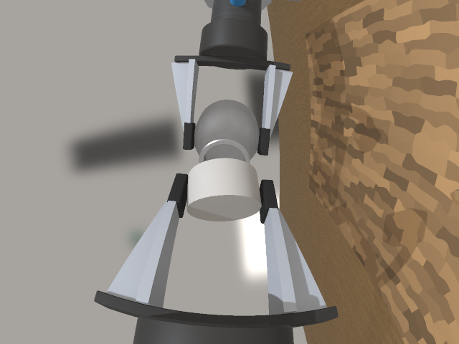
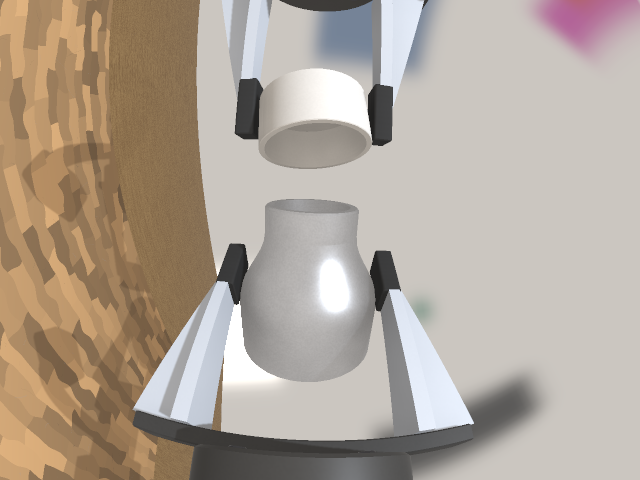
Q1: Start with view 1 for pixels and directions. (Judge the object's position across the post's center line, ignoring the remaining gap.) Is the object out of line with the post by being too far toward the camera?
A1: Yes

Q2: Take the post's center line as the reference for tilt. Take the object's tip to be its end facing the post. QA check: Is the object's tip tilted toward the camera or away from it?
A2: The tip is tilted 22° toward the camera.

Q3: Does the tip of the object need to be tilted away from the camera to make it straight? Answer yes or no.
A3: yes

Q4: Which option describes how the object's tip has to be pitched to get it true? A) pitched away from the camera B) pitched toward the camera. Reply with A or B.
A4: A

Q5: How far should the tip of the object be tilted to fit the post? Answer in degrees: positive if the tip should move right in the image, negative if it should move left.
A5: +7°

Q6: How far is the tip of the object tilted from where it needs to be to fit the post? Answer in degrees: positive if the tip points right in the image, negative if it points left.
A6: -7°
